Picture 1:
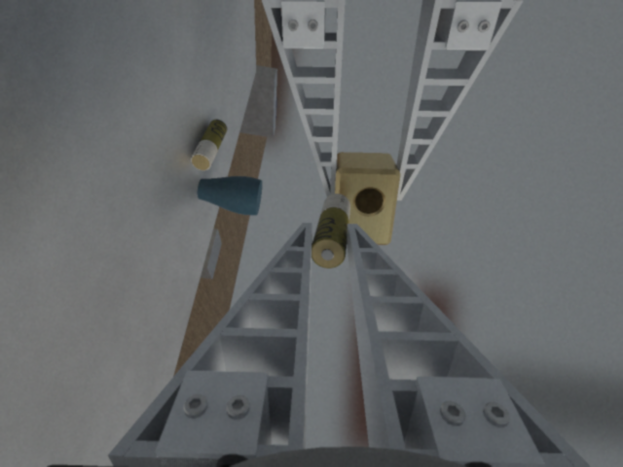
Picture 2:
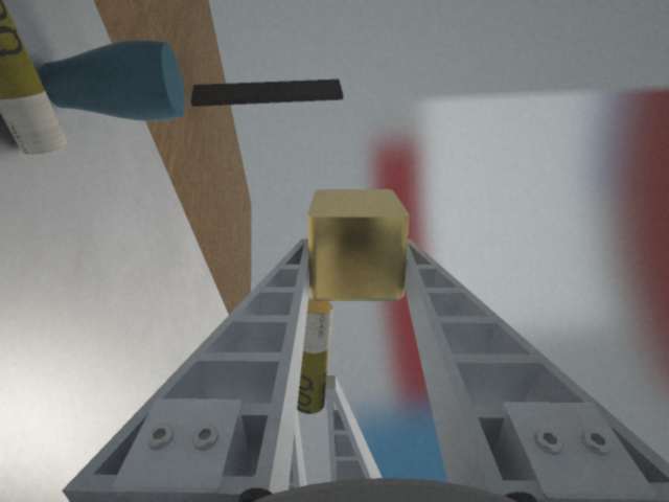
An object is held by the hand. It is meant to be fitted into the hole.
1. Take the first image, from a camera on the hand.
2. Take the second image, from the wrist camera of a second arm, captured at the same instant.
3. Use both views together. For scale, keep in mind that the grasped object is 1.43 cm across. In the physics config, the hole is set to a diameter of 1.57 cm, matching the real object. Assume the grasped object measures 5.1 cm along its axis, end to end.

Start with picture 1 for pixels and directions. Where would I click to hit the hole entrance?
[369, 202]
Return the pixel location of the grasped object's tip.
[336, 206]
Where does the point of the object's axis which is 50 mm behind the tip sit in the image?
[327, 253]
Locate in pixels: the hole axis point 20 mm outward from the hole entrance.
[372, 218]
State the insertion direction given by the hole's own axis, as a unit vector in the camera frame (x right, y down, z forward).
[0.06, -0.48, 0.87]
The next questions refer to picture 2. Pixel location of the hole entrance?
[359, 282]
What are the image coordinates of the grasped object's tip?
[315, 305]
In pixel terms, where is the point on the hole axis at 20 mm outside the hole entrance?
[358, 324]
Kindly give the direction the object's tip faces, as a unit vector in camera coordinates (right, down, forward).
[0.07, -0.95, -0.31]
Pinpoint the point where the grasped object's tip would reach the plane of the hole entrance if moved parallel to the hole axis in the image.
[315, 283]
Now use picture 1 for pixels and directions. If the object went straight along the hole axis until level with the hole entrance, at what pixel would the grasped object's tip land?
[336, 198]
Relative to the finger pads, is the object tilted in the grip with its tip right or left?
right
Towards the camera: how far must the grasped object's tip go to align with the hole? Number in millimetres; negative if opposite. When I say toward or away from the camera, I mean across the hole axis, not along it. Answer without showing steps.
-5
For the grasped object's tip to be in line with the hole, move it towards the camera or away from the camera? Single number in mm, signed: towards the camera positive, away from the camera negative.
-5
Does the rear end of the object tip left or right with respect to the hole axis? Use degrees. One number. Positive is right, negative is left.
-4
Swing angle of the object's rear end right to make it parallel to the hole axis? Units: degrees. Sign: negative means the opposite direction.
+4
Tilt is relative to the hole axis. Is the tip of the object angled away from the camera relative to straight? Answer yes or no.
yes
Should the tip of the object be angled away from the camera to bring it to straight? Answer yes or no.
no
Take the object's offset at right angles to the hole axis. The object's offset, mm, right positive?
-17 mm
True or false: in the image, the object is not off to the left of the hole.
False
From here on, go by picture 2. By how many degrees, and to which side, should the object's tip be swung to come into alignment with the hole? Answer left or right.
5 degrees, left
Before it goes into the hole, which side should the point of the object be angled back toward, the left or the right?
It should be angled back toward the left.
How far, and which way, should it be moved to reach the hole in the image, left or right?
18 mm right
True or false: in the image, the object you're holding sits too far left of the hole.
True
